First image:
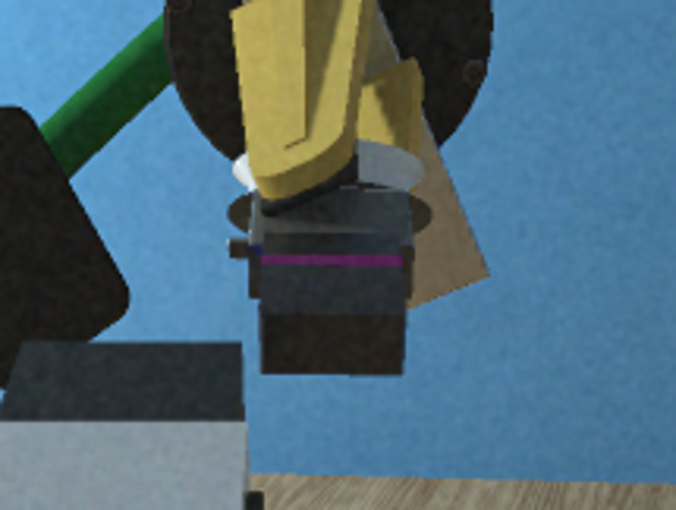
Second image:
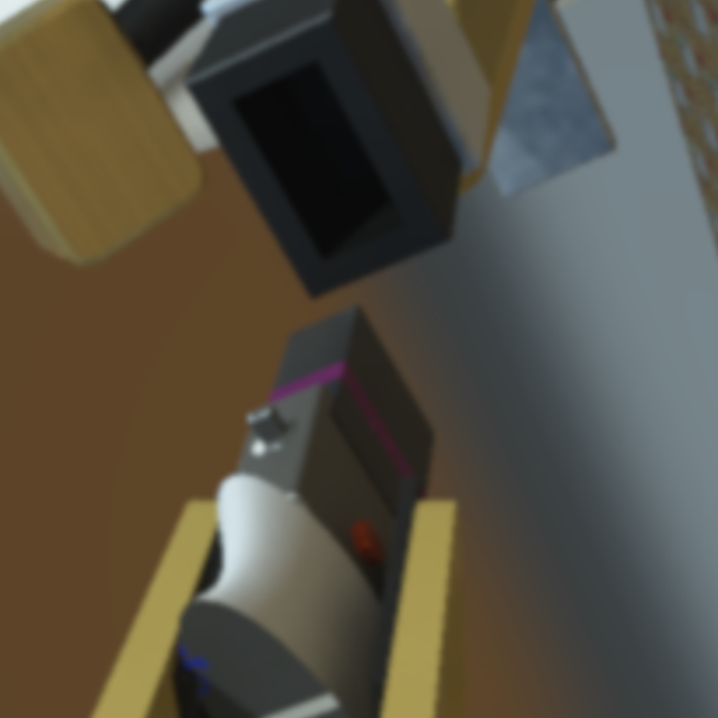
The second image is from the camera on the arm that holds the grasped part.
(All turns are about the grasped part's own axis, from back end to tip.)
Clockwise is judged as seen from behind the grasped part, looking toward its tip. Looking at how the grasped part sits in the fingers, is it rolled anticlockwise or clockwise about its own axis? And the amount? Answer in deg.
25° anticlockwise
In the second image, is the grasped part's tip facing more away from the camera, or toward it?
away
